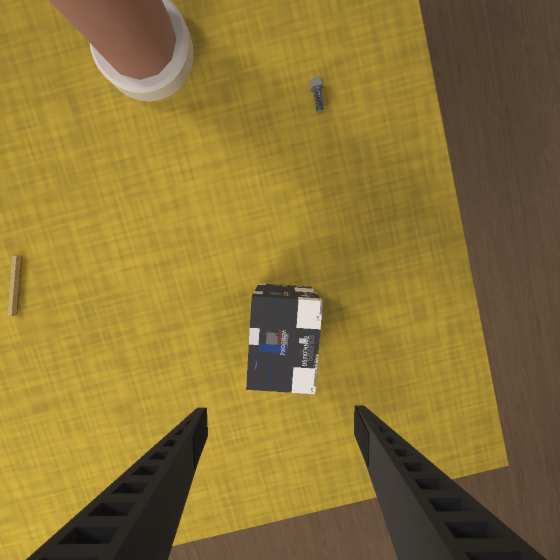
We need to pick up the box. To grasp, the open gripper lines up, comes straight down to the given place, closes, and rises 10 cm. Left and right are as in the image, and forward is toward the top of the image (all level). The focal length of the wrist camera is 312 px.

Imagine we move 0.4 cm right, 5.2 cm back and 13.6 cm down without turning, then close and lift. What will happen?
The fingers miss it, and close on air.

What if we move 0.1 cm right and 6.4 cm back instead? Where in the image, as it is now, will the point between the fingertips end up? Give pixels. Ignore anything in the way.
[283, 542]

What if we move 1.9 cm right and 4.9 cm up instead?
[342, 507]

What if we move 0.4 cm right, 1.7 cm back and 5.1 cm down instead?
[286, 401]

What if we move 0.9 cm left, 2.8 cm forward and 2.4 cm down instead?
[264, 347]
